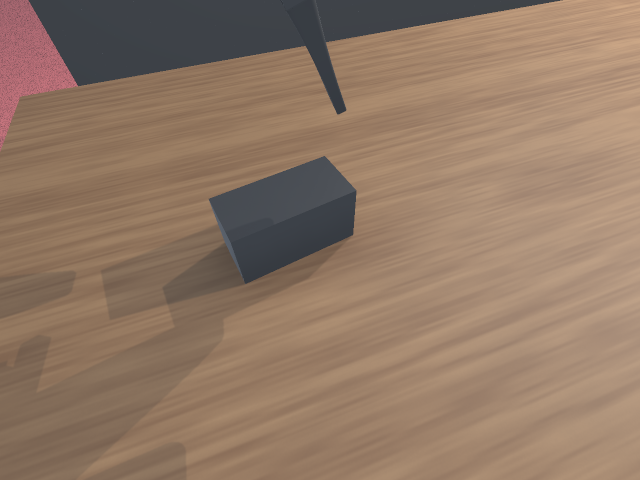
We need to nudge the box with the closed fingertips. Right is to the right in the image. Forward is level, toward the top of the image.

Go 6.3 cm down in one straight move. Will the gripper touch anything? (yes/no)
yes
